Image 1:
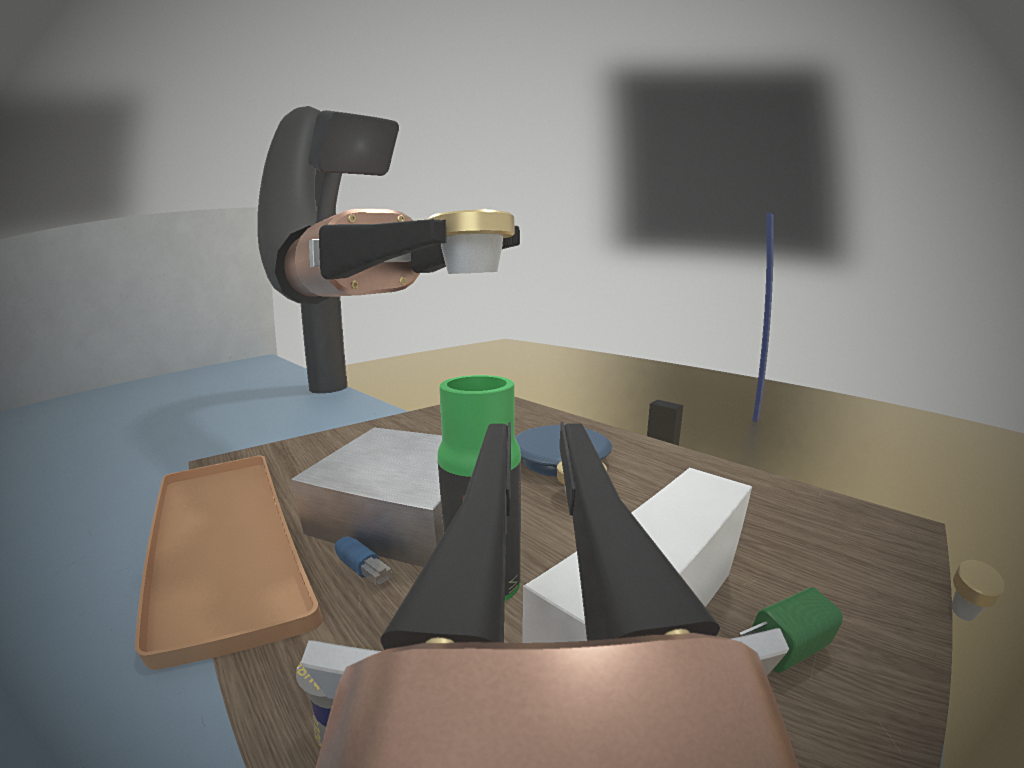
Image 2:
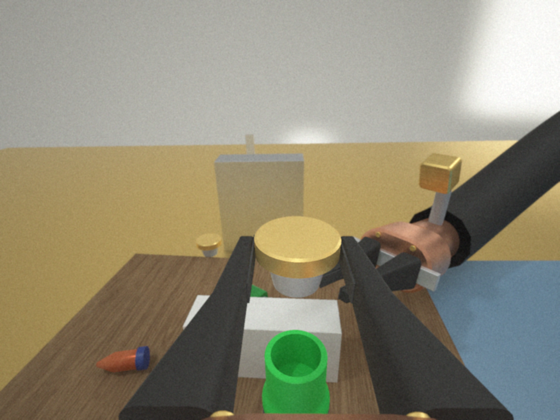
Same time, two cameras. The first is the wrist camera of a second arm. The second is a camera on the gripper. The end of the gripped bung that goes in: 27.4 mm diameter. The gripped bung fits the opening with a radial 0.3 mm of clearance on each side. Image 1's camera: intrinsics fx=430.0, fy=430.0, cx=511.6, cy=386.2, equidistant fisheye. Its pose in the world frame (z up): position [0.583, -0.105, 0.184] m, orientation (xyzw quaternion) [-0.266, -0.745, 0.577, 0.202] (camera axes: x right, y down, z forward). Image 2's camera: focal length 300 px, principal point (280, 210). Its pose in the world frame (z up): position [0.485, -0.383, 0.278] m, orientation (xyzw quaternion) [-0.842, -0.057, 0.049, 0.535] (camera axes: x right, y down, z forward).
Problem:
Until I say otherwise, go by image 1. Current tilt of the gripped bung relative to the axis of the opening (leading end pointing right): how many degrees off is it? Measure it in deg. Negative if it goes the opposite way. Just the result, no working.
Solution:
1

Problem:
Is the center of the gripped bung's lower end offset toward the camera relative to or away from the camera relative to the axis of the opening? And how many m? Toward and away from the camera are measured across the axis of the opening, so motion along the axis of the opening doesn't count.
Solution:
0.0008 m away
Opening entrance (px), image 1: (476, 383)
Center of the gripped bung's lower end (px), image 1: (472, 272)
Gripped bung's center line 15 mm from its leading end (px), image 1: (471, 239)
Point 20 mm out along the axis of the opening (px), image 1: (475, 340)
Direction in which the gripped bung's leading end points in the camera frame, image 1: [0.03, 0.97, 0.25]
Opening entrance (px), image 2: (295, 353)
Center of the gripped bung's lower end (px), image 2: (296, 281)
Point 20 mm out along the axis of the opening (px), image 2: (295, 327)
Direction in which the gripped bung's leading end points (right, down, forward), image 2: [0.00, 0.90, 0.44]
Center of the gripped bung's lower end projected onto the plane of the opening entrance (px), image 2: (296, 355)
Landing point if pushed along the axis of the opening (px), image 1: (475, 382)
